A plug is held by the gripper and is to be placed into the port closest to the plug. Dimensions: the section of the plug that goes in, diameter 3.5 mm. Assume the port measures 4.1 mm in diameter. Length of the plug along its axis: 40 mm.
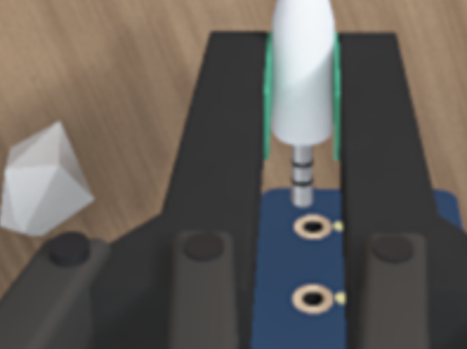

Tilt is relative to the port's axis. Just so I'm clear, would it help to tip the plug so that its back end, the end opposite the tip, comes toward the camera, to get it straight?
Yes
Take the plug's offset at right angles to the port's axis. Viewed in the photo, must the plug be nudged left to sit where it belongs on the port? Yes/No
No
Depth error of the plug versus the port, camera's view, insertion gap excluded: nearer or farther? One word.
nearer
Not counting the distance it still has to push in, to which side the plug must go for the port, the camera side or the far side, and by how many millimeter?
To the far side, 1 mm.
